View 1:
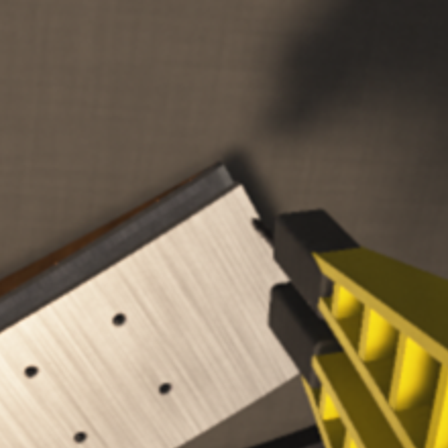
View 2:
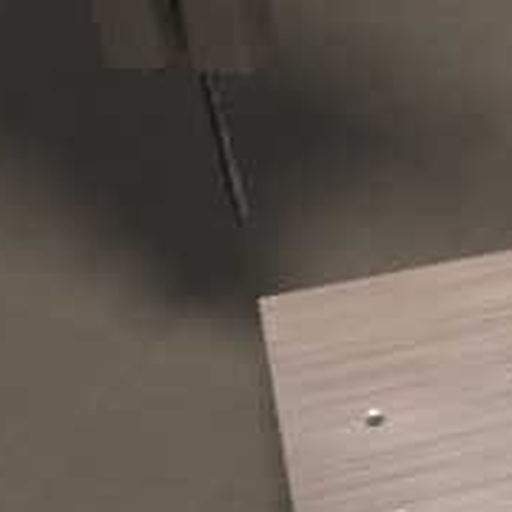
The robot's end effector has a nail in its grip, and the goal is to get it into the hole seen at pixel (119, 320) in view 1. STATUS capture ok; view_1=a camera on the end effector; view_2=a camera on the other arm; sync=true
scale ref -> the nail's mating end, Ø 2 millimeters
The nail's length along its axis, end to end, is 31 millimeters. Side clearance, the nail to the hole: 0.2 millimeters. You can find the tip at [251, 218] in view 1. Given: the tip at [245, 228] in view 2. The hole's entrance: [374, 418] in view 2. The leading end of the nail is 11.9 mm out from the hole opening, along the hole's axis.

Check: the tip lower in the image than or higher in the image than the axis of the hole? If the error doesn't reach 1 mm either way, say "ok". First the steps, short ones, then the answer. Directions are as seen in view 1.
Tip at [251, 218], hole at [119, 320]
Gap along the axis ≈ 11.9 mm
Pushed straight in, it lands at [230, 192]
Its miss has a component of 124.2 px up in the image
Scale that way ≈ 4.99 px/mm
Offset = 124.2 / 4.99 = 24.9 mm
So: Higher
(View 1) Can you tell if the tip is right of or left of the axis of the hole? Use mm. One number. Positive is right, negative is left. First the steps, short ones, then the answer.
Tip at [251, 218], hole at [119, 320]
Gap along the axis ≈ 11.9 mm
Pushed straight in, it lands at [230, 192]
Its miss has a component of 98.3 px right
Scale that way ≈ 5.26 px/mm
Offset = 98.3 / 5.26 = 18.7 mm
So: 18.7
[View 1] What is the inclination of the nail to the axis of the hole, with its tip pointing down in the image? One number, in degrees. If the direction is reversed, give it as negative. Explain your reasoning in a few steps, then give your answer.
Tip at [251, 218]
10 mm back along its center line: [272, 239]
If it were straight, that would be at [271, 242]
The difference has a component of 2.7 px up in the image
At about 5.76 px/mm, that's 2.7 / 5.76 = 0.5 mm
Its tail end leans asin(0.5 / 10) = 3° that way, so its tip points down in the image
So: 3
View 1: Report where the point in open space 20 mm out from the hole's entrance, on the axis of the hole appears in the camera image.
[143, 376]
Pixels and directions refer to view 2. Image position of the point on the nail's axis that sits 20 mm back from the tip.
[209, 83]
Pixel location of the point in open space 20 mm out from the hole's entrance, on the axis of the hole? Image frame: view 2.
[351, 271]
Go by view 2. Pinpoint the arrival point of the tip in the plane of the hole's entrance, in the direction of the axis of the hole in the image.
[260, 307]
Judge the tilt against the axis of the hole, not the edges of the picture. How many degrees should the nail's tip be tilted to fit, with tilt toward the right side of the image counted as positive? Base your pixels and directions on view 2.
-2°
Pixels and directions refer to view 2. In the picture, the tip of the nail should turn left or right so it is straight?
left
